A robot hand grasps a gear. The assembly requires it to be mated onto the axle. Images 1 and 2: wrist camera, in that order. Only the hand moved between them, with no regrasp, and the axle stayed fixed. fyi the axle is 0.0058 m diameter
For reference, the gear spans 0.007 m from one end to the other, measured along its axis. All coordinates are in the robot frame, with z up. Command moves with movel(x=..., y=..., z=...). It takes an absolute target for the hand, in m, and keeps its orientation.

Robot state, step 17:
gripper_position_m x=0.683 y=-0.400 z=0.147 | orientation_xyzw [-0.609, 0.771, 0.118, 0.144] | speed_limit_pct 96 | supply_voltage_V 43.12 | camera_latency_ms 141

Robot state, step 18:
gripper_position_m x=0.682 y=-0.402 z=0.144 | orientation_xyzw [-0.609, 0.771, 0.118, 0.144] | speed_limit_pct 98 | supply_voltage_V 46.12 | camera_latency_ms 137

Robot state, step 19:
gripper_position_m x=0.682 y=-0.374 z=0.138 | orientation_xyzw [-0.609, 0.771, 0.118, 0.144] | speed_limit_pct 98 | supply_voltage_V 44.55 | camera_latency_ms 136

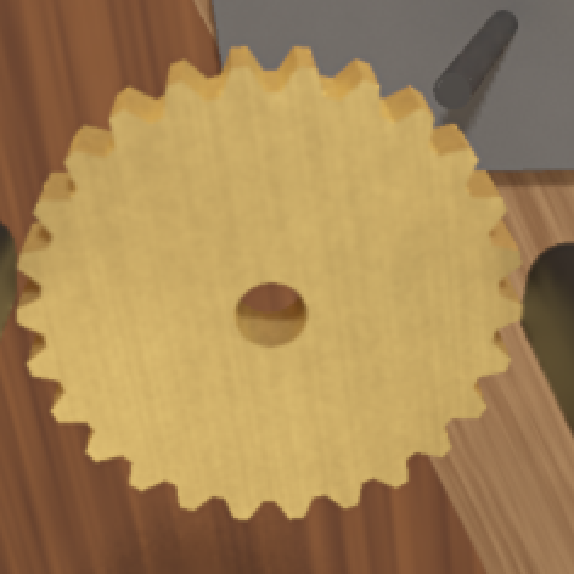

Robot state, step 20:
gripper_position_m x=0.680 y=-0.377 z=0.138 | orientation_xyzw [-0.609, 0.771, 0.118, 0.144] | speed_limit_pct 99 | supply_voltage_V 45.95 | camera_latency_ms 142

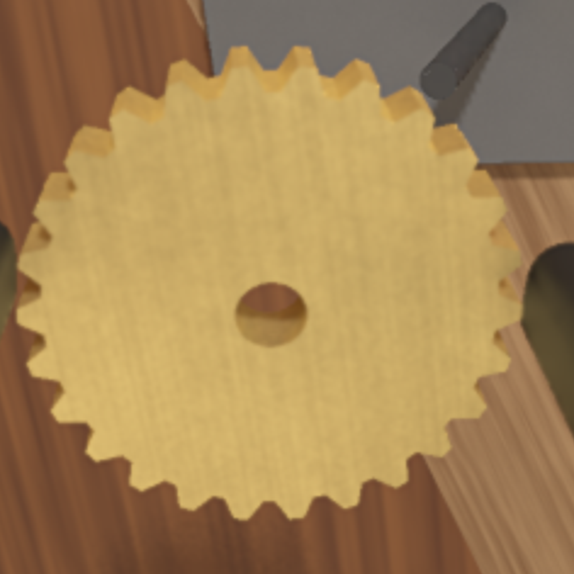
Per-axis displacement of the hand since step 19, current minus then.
x=-0.002 y=-0.003 z=0.000

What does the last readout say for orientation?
[-0.609, 0.771, 0.118, 0.144]

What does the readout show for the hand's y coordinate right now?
-0.377
